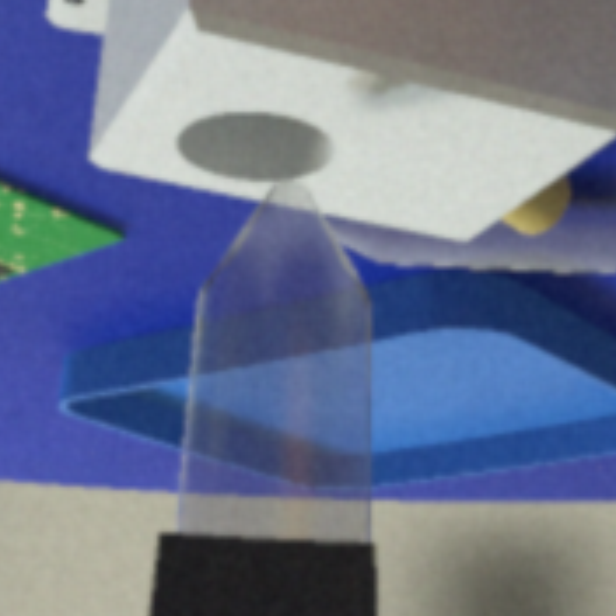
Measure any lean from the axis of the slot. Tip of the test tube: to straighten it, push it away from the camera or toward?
Toward
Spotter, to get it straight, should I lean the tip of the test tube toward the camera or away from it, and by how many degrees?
Toward the camera, 18°
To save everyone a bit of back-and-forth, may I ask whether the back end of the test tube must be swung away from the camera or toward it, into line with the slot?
Away
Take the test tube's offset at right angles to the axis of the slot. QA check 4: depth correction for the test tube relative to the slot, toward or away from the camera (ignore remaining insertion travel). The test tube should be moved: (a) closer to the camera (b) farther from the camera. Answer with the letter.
b
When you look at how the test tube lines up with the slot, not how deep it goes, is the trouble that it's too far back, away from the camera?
No
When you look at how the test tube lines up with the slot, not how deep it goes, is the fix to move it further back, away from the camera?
Yes
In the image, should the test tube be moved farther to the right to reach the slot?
No
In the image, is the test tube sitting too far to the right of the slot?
Yes
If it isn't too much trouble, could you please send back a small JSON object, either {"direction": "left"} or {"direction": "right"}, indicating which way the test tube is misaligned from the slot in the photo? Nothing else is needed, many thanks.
{"direction": "right"}
